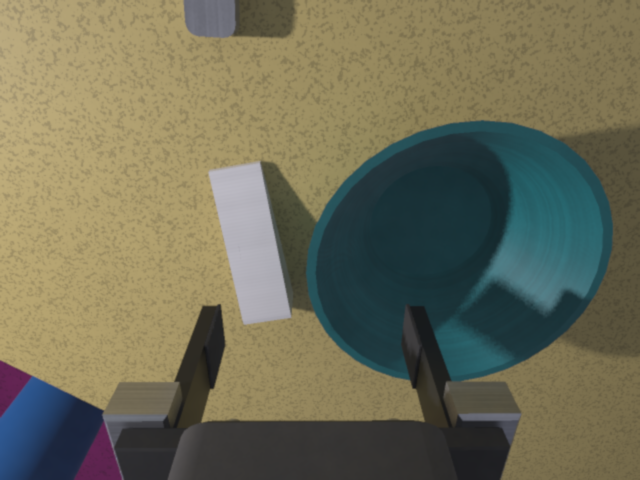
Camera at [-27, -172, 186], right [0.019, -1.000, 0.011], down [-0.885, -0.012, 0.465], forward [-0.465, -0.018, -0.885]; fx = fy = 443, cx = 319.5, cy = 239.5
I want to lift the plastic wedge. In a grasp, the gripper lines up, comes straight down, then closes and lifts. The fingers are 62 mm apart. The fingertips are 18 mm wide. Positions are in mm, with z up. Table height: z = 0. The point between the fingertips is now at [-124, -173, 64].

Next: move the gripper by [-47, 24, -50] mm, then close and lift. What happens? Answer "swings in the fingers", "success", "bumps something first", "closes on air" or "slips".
closes on air

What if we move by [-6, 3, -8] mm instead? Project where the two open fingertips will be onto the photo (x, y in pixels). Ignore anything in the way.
[221, 323] and [390, 324]

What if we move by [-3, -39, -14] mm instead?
[335, 308] and [499, 308]

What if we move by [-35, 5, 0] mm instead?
[216, 397] and [379, 396]

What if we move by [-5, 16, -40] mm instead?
[204, 274] and [348, 274]

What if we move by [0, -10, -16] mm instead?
[259, 298] and [423, 298]
